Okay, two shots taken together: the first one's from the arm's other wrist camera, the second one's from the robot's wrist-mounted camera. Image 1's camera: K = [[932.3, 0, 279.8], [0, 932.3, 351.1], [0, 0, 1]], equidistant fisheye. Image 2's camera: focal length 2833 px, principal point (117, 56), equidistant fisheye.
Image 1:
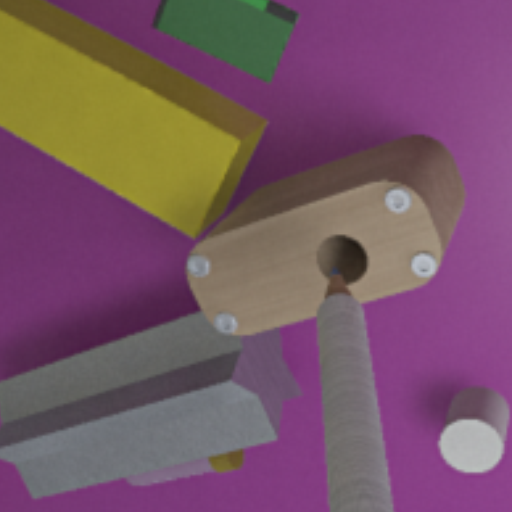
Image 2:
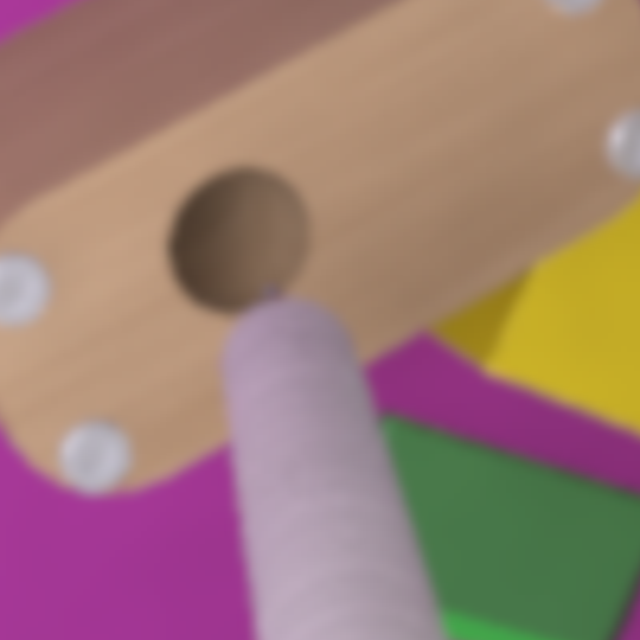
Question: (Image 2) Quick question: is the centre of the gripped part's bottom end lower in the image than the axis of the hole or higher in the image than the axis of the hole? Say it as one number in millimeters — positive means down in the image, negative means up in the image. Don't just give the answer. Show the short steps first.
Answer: Leading end at (273, 294), hole at (240, 241)
Gap along the axis ≈ 9.8 mm
Pushed straight in, it lands at (231, 262)
Its miss has a component of 20.2 px down in the image
Scale that way ≈ 11.46 px/mm
Offset = 20.2 / 11.46 = 1.8 mm
Final answer: +1.8
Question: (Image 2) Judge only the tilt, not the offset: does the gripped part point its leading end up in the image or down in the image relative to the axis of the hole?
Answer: down
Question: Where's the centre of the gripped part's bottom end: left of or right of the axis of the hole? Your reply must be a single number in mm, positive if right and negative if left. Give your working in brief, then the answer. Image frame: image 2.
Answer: Leading end at (273, 294), hole at (240, 241)
Gap along the axis ≈ 9.8 mm
Pushed straight in, it lands at (231, 262)
Its miss has a component of 8.3 px left
Scale that way ≈ 11.23 px/mm
Offset = 8.3 / 11.23 = 0.7 mm
Final answer: -0.7
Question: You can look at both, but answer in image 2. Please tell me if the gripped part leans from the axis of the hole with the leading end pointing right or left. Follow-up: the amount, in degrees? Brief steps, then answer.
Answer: Leading end at (273, 294)
50 mm back along its center line: (315, 478)
If it were straight, that would be at (545, 499)
The difference has a component of 218.3 px left
At about 14.29 px/mm, that's 218.3 / 14.29 = 15.3 mm
Its tail end leans asin(15.3 / 50) = 18° that way, so its leading end points right
Final answer: right, 18°
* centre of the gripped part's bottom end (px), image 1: (334, 269)
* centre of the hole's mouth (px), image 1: (342, 260)
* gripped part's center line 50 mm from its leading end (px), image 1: (348, 389)
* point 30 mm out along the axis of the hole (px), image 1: (307, 312)
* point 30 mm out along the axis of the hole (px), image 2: (379, 343)
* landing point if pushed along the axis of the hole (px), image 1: (345, 253)
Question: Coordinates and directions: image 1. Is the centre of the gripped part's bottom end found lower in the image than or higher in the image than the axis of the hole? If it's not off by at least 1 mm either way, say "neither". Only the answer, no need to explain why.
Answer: higher
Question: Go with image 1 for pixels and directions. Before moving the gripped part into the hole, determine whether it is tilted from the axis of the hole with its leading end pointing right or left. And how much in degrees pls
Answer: left, 18°
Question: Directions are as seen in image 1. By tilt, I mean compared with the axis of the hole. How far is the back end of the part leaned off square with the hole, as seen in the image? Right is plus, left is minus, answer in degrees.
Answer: 18°
